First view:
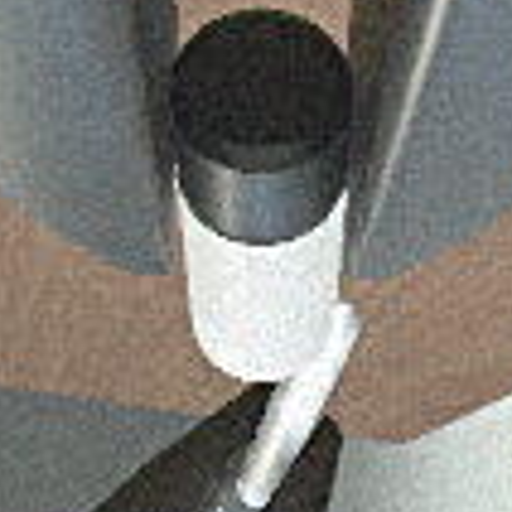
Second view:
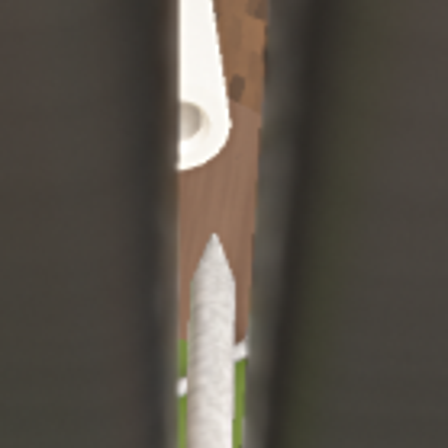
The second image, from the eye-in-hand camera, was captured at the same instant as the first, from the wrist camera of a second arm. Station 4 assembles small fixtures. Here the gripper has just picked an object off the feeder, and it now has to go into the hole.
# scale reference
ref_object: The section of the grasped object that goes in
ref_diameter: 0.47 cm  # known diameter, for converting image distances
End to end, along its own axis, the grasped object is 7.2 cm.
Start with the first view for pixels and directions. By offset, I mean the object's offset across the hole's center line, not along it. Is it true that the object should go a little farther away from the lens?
No
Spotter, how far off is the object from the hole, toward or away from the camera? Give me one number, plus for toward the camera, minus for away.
-5 mm
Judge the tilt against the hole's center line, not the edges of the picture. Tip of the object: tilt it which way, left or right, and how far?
6° to the left
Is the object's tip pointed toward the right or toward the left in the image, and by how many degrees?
Toward the right, 6°
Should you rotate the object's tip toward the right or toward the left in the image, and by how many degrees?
Toward the left, 6°
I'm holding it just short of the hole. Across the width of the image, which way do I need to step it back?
To the left.
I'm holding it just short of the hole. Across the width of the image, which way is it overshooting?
To the right.
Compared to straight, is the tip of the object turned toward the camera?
Yes
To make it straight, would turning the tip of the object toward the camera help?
No
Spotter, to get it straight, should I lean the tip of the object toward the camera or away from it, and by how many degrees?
Away from the camera, 3°
